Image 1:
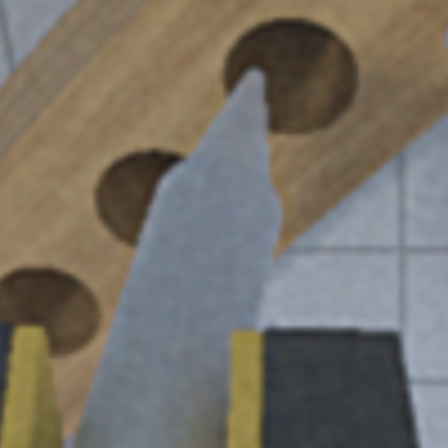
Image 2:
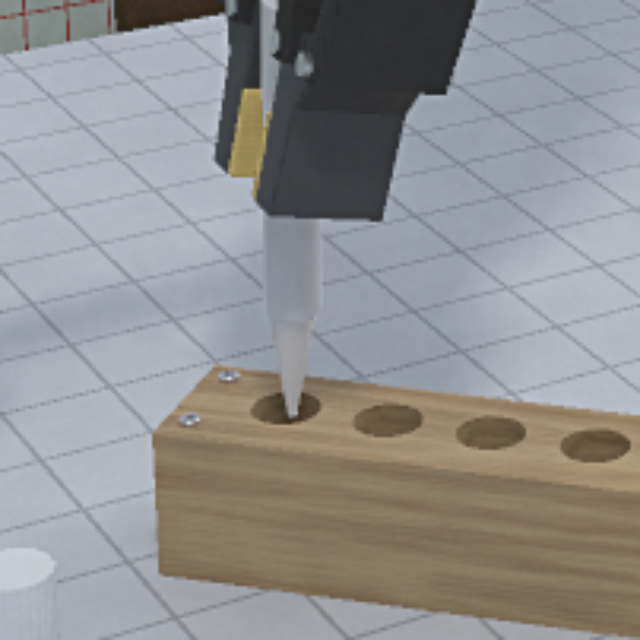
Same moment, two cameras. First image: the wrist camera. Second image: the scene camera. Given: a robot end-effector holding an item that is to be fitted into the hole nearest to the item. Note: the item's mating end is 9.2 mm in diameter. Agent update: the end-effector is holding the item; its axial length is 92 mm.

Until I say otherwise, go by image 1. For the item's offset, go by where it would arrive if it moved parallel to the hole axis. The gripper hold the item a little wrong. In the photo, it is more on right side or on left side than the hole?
Left side

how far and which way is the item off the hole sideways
3.7 mm left
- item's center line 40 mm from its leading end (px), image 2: (292, 238)
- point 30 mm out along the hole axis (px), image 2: (281, 271)
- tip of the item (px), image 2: (292, 414)
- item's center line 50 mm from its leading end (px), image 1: (164, 404)
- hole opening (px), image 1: (290, 77)
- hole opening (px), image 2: (286, 408)

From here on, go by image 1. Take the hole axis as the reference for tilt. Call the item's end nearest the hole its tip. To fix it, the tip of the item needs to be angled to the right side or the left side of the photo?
It needs to be angled to the left side.

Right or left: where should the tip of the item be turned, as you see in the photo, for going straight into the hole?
left
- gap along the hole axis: 0.2 mm
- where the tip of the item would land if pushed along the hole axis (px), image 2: (292, 415)
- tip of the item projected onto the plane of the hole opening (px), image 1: (254, 76)
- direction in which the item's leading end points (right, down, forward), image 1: [0.16, -0.74, 0.65]
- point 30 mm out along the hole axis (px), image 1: (281, 247)
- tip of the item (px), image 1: (254, 77)
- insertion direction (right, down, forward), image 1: [0.08, -0.75, 0.66]
